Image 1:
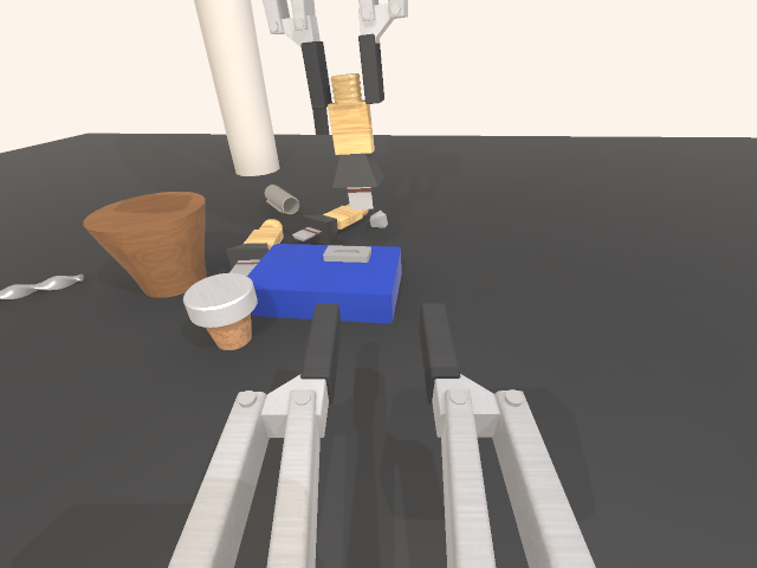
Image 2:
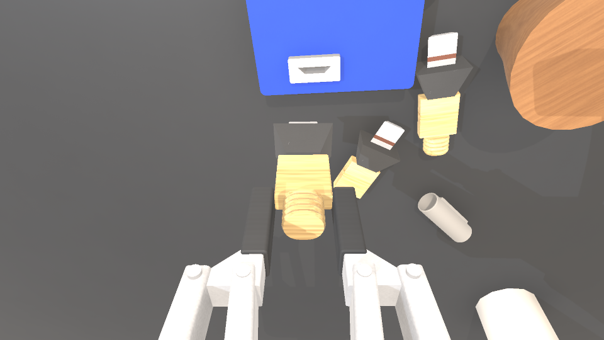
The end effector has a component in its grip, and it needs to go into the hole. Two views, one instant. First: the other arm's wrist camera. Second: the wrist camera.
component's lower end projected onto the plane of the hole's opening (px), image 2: [304, 107]
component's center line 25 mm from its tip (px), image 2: [303, 147]
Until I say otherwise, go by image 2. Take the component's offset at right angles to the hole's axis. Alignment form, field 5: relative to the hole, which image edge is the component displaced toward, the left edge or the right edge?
Left edge
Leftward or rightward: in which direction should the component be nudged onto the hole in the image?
Rightward
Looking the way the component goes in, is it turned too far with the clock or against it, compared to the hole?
With it
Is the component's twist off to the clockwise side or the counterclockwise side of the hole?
clockwise
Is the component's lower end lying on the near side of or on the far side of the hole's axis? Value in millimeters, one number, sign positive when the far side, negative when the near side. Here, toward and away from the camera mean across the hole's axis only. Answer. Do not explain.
24.2
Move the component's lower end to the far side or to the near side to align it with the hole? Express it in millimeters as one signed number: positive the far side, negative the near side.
-24.2
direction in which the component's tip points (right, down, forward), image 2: [0.00, -0.60, 0.80]
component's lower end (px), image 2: [303, 123]
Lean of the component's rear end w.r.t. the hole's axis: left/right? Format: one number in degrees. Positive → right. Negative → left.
3
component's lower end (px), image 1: [362, 208]
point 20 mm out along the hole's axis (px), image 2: [313, 83]
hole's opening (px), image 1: [347, 250]
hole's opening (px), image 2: [314, 70]
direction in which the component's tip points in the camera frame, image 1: [0.10, 0.85, 0.52]
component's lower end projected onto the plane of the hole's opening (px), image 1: [364, 236]
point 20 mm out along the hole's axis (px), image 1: [344, 223]
